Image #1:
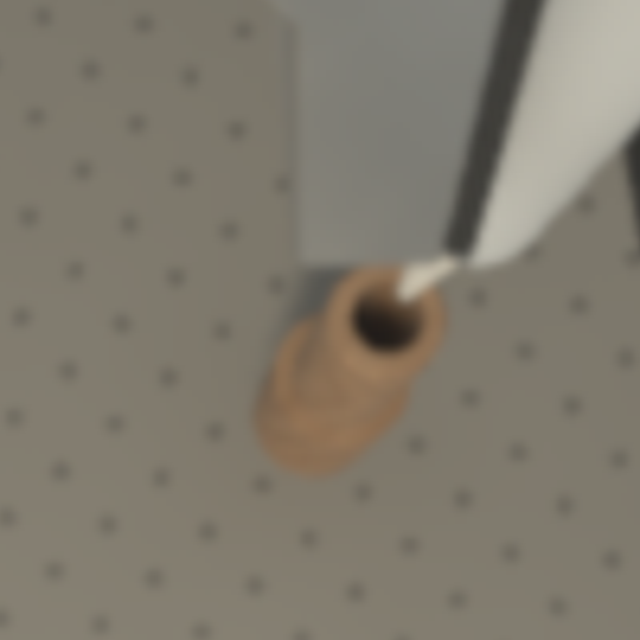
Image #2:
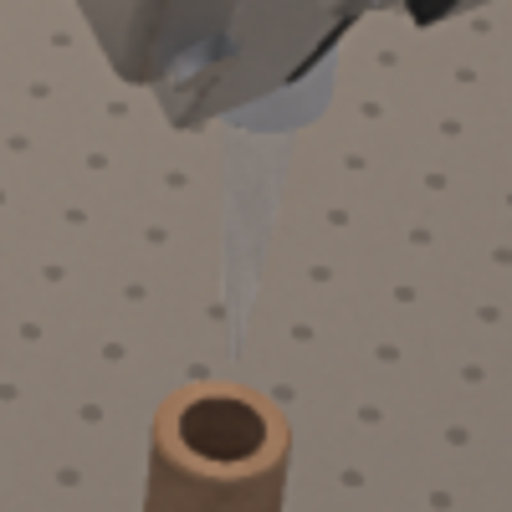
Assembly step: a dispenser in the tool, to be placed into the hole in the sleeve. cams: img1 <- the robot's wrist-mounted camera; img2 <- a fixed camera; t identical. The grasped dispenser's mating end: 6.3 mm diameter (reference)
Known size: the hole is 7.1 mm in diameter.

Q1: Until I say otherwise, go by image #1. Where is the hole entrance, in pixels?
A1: (388, 318)
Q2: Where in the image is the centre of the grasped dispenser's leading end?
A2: (405, 292)
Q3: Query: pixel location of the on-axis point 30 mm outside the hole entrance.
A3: (455, 228)
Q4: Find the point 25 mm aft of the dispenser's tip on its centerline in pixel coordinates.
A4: (466, 211)
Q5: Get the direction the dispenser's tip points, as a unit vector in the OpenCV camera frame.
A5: [0.01, 0.01, 1.00]
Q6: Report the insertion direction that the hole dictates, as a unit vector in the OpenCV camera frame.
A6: [0.01, 0.01, 1.00]
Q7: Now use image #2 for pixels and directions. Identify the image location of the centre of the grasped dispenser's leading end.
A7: (232, 356)
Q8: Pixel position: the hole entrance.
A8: (222, 428)
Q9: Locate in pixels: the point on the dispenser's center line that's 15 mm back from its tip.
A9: (248, 220)
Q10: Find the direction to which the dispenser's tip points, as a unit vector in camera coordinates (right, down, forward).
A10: [-0.01, 0.78, 0.63]
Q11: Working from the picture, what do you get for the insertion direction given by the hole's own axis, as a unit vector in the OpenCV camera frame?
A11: [-0.01, 0.78, 0.63]
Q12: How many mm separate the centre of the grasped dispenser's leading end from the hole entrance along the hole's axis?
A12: 9 mm
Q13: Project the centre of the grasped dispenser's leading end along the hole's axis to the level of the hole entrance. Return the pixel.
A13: (223, 431)
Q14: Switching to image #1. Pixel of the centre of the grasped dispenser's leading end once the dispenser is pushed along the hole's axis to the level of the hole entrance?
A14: (388, 315)
